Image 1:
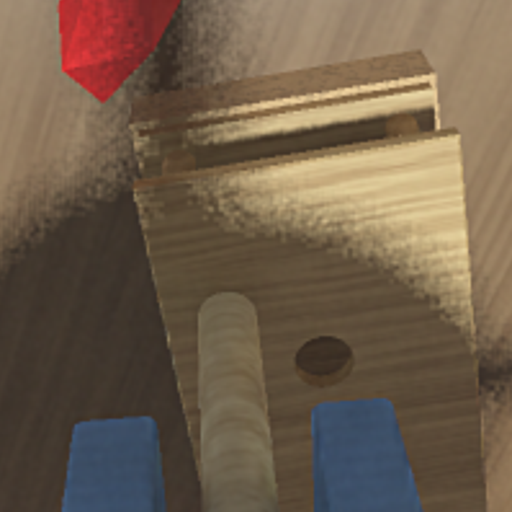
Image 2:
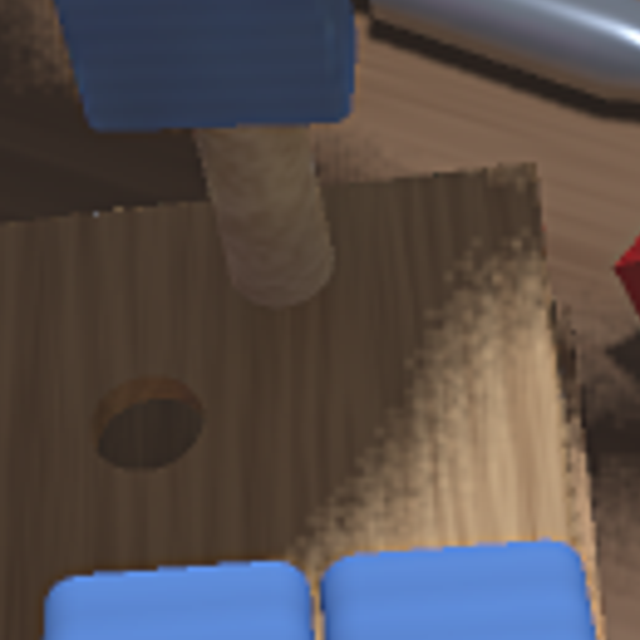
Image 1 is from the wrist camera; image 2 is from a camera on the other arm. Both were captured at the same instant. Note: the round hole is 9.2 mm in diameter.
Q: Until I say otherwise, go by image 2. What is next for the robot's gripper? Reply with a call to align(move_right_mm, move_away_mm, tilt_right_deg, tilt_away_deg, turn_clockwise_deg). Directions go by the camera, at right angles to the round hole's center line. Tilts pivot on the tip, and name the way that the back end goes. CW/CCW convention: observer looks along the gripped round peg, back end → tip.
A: align(-13.8, -10.7, 0, 0, 0)
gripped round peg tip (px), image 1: (227, 317)
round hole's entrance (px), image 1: (324, 362)
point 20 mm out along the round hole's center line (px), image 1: (340, 443)
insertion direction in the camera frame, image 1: [-0.08, -0.47, 0.88]
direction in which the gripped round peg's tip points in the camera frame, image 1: [-0.08, -0.47, 0.88]
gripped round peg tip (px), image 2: (281, 264)
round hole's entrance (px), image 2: (146, 422)
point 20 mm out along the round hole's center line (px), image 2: (102, 271)
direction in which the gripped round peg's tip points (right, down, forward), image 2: [0.10, 0.65, 0.76]
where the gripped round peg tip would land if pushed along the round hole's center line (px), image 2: (284, 277)
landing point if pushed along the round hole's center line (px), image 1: (226, 311)
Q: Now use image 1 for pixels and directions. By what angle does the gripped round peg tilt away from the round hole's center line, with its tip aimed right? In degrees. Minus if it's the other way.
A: 0.0
